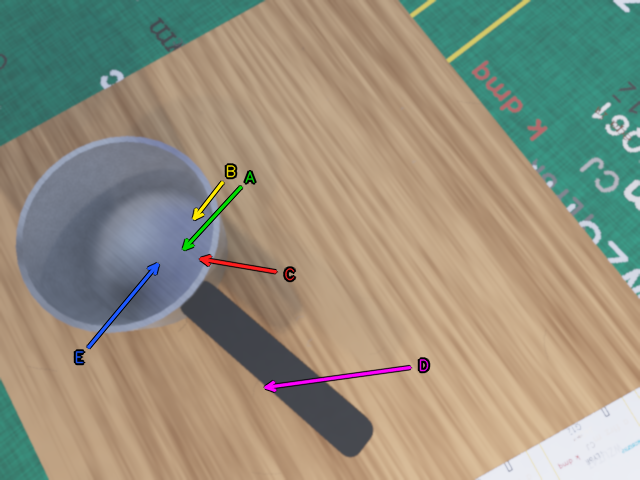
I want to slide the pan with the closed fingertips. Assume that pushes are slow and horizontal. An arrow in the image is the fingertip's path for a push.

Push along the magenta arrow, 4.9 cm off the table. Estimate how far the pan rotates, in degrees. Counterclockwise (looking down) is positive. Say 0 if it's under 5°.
-13

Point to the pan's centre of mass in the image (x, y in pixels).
[151, 253]
